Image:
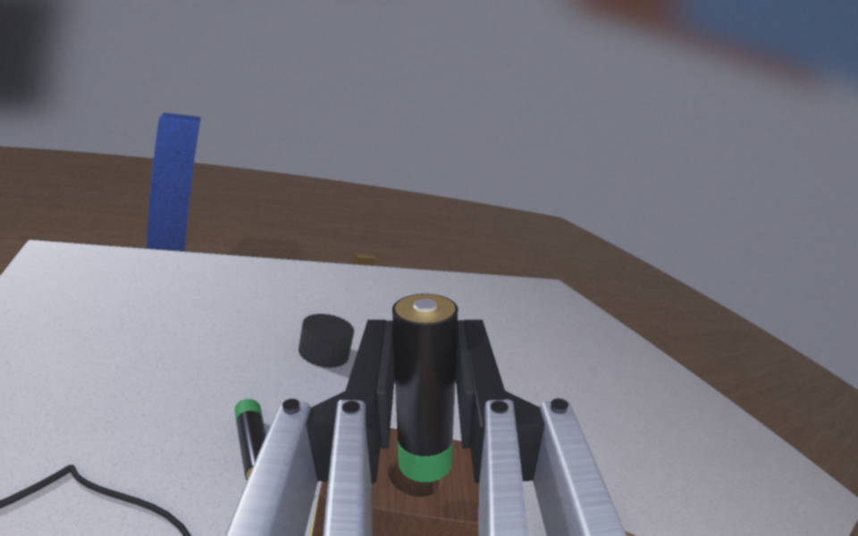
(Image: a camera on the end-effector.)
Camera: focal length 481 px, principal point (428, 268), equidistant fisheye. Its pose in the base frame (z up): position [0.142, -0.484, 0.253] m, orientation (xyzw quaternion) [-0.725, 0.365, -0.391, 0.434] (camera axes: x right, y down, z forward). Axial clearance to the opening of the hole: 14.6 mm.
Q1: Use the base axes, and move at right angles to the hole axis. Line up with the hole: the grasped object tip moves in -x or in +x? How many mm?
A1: +x, 6 mm
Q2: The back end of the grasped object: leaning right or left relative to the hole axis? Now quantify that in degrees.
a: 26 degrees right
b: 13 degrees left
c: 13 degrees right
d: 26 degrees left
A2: b
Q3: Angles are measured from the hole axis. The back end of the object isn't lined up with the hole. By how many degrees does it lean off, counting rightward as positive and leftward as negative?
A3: -13°
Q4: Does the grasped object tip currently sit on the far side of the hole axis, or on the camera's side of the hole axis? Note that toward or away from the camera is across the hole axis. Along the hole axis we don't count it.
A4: Camera's side
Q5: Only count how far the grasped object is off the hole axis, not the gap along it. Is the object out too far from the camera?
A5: No
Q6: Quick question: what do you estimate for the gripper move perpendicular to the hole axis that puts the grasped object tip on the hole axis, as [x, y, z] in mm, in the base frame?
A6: [5.8, 3.5, 0.0]
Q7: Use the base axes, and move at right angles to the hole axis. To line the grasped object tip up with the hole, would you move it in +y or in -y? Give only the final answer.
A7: +y
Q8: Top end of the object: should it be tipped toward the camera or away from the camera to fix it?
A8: away
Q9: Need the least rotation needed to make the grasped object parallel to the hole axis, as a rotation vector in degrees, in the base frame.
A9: [11, 10, 0]
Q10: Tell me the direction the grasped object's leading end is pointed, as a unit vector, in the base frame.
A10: [0.17, -0.19, -0.97]
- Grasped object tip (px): (425, 463)
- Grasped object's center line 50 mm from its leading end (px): (425, 360)
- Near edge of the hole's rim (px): (409, 492)
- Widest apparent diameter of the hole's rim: 51 px
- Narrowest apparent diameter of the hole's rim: 33 px
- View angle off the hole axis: 47 degrees
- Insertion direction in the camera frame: [-0.25, 0.91, 0.32]
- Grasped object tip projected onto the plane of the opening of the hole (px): (416, 487)
